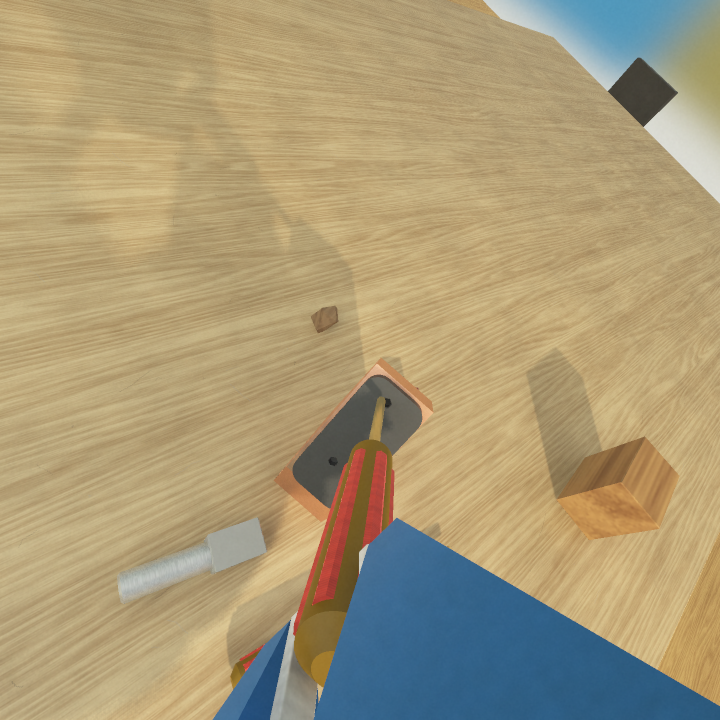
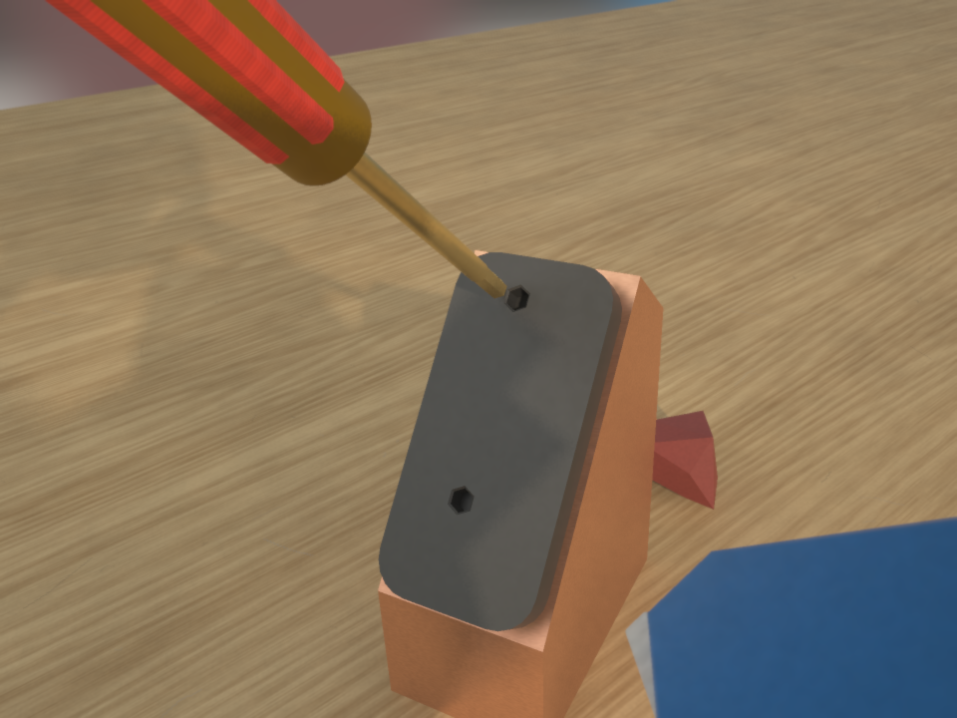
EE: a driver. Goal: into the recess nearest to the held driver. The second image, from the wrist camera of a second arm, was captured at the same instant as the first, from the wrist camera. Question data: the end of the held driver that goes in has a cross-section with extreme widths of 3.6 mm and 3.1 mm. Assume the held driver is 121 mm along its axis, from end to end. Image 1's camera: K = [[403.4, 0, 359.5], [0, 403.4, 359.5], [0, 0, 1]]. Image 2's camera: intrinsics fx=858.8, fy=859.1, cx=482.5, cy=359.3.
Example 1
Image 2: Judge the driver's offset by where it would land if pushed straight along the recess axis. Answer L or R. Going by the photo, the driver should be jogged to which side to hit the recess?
R

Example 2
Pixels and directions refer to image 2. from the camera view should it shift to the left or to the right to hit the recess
to the right

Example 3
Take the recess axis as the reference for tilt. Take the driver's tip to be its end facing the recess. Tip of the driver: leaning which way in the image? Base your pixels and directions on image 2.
Left

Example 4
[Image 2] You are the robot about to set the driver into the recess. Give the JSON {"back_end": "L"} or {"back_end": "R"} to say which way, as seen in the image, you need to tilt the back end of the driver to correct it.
{"back_end": "L"}

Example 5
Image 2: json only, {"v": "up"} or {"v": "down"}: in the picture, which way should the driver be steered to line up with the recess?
{"v": "down"}

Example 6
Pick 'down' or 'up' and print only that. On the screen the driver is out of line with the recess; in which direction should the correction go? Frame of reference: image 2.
down
